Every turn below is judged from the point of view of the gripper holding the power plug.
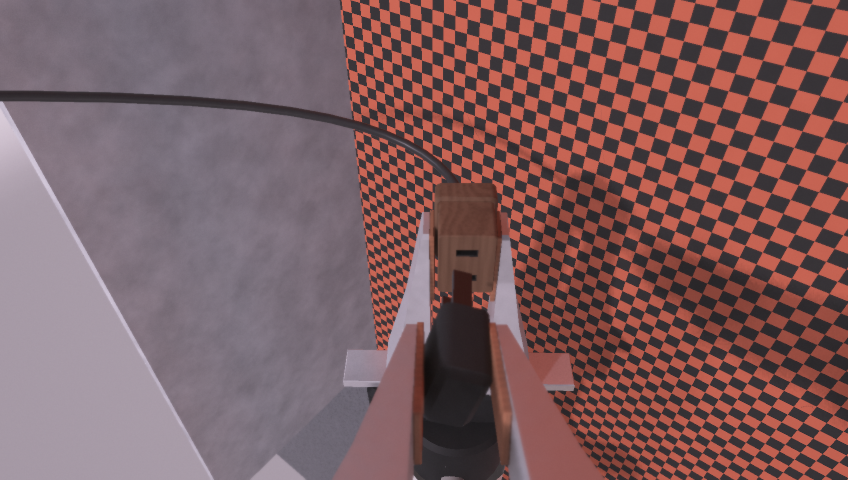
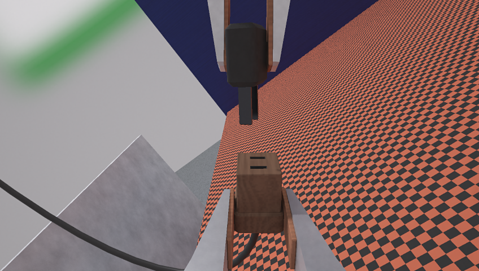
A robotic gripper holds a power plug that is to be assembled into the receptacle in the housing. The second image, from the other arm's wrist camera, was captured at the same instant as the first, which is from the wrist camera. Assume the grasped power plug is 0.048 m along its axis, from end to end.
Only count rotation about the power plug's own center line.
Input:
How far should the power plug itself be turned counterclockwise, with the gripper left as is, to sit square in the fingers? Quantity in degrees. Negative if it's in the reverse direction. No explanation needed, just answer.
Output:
16.1
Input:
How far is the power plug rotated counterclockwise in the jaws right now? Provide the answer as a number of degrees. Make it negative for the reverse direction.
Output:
-16.1
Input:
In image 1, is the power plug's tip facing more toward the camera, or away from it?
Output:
Away
